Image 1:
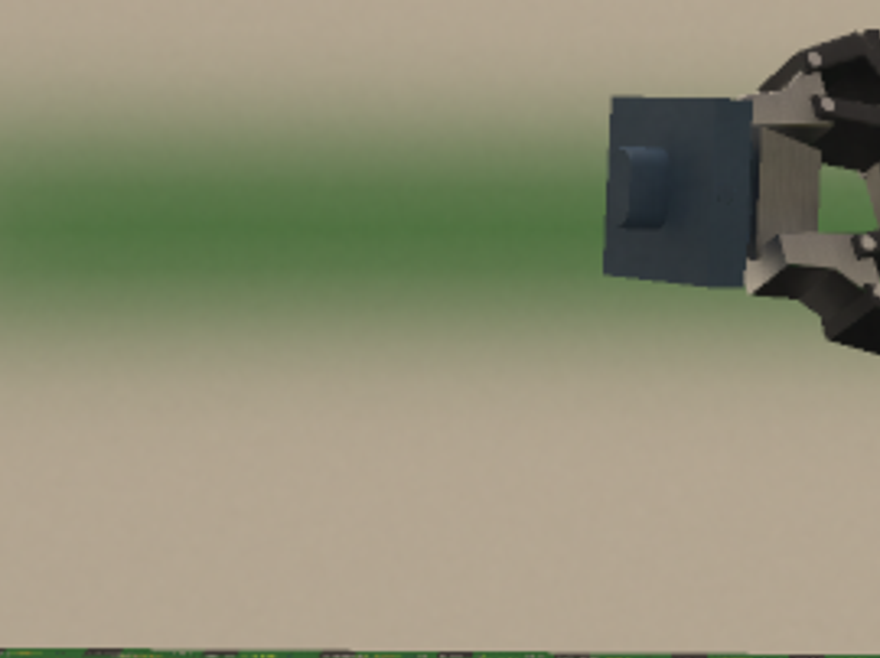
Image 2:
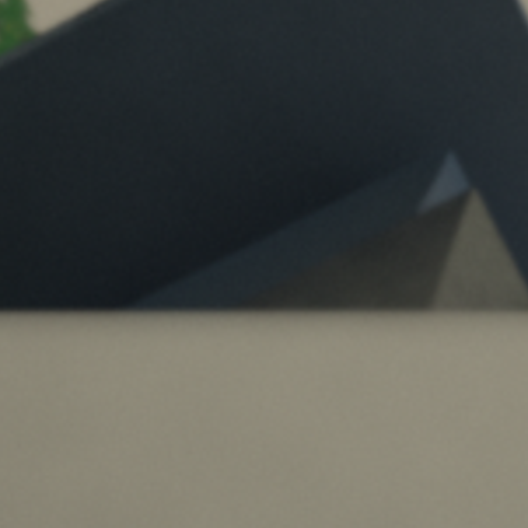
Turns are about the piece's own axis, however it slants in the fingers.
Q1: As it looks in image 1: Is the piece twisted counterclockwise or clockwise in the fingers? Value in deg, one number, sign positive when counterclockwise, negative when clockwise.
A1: -27

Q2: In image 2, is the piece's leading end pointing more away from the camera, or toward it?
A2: Away

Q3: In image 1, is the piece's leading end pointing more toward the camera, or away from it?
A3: Toward
